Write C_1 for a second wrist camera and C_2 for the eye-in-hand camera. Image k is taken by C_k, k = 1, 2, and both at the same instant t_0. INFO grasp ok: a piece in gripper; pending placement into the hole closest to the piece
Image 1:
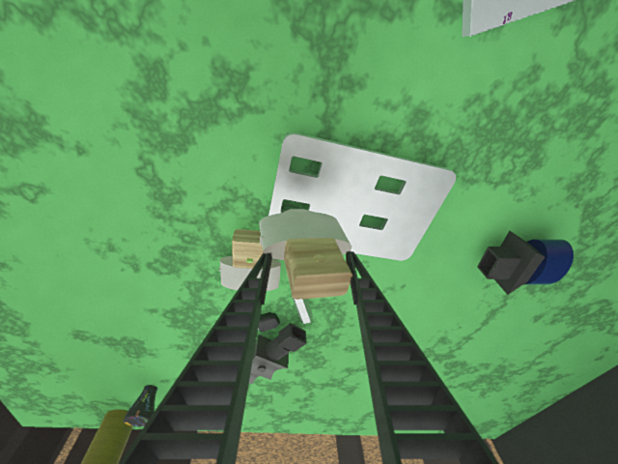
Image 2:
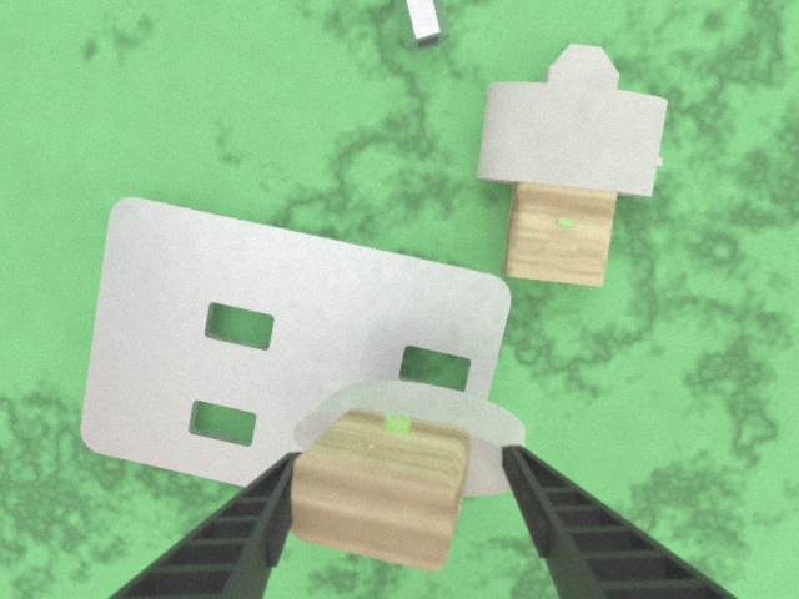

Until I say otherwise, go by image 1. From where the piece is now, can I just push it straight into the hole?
Not yet. Tilt the piece's tail end 9.6° left, pivoting on its leading end. Twist it 5.9° clockwise, as seen from its tail end. Shift the piece 0.6 mm left and 6.1 mm farther from the camera. Then guide it straight in.
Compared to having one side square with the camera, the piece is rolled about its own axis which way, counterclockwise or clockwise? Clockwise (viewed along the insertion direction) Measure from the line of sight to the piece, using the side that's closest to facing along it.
Clockwise
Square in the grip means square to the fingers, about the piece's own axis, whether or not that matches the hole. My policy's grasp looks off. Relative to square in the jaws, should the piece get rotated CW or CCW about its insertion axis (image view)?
CCW
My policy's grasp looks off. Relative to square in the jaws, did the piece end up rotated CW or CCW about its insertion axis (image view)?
CW
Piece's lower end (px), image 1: (296, 212)
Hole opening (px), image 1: (295, 208)
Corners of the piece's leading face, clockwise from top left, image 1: (290, 209), (303, 209), (302, 214), (289, 215)
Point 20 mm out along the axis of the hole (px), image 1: (295, 221)
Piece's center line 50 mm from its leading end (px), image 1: (311, 256)
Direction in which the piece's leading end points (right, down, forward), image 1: [-0.22, -0.59, 0.78]
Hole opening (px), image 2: (434, 369)
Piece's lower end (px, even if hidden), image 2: (433, 402)
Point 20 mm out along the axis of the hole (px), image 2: (435, 386)
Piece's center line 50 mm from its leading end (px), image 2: (397, 462)
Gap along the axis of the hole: 16.3 mm
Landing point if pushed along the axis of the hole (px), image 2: (433, 387)
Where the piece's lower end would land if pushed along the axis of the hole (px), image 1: (295, 201)
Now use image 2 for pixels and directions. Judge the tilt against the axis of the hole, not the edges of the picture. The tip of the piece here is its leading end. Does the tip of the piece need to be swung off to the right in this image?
No.
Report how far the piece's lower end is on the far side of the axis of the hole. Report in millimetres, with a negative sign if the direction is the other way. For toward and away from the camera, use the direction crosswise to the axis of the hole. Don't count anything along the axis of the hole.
+6.1
